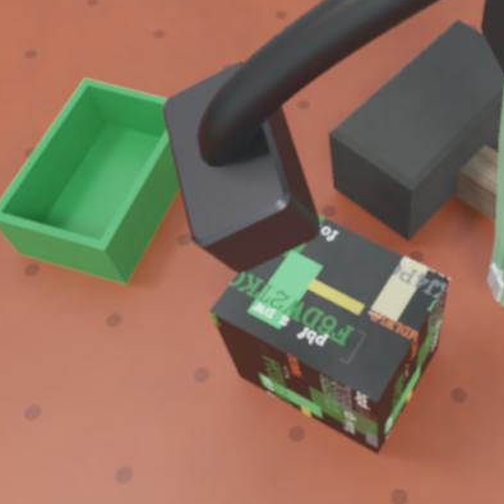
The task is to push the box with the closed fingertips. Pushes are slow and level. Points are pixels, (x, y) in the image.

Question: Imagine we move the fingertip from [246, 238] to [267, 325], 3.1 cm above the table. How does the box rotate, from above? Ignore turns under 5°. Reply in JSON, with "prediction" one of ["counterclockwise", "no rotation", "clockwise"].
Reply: {"prediction": "counterclockwise"}
